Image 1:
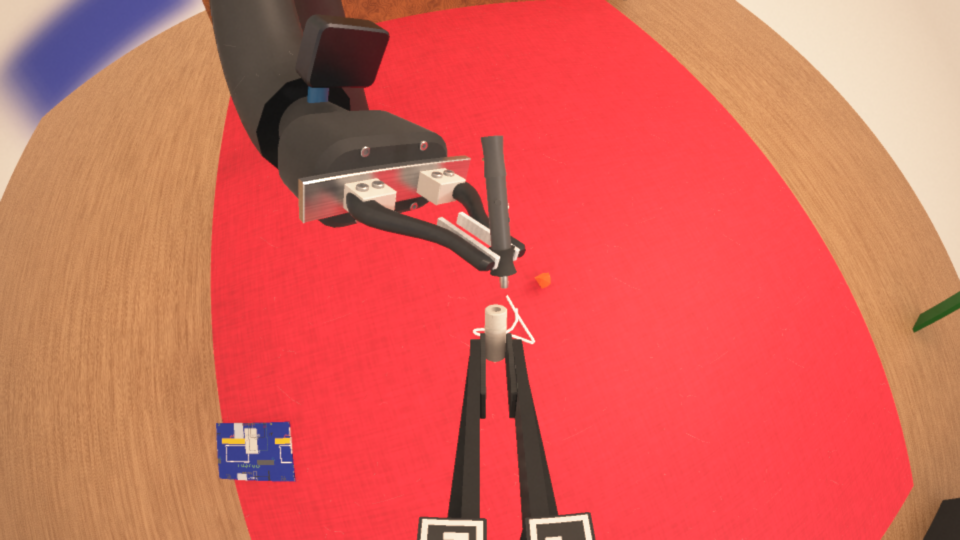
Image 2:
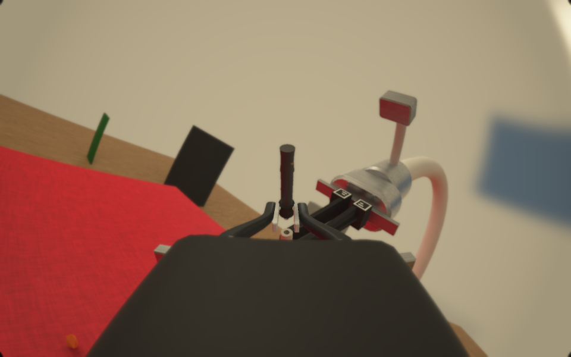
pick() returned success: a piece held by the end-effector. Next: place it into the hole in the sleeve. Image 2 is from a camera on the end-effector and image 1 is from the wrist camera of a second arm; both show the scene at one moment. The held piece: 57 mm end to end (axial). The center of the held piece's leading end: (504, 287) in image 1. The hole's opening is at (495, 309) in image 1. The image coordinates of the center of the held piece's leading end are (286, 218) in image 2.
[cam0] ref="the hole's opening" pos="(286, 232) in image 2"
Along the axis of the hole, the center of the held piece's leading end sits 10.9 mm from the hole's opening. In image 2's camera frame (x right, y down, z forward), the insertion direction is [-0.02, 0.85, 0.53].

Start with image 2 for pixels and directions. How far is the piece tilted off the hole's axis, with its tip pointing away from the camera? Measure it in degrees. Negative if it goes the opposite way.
8
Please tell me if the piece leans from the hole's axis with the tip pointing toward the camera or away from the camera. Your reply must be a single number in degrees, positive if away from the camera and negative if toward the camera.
8
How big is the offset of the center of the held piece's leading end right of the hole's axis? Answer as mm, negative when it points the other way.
-0.6
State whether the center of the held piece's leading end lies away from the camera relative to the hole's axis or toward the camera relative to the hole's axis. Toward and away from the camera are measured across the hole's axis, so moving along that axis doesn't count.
Away
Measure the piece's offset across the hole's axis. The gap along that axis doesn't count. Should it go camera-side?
Yes.
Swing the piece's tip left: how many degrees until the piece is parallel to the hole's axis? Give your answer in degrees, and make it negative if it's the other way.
1
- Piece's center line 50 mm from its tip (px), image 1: (493, 156)
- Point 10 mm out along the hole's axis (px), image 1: (496, 287)
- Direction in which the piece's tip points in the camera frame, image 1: [0.09, 0.95, 0.29]
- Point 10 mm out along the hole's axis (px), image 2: (287, 222)
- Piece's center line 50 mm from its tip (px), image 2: (287, 159)
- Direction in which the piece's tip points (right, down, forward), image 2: [-0.01, 0.77, 0.64]
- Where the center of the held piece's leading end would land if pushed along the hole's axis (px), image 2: (286, 228)
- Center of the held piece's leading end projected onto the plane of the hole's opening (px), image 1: (503, 311)
